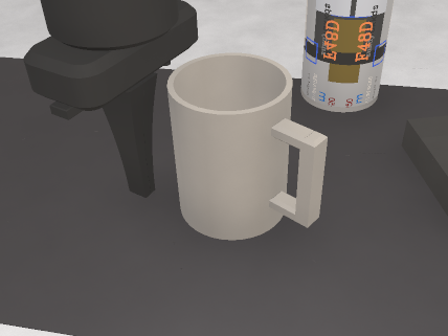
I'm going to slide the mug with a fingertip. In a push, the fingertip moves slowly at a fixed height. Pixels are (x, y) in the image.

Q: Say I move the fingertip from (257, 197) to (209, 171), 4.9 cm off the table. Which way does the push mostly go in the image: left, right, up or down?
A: left

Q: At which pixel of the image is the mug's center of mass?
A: (239, 158)

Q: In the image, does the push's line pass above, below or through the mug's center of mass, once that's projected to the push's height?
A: Below it

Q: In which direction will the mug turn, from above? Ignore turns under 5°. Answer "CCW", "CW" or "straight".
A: CW
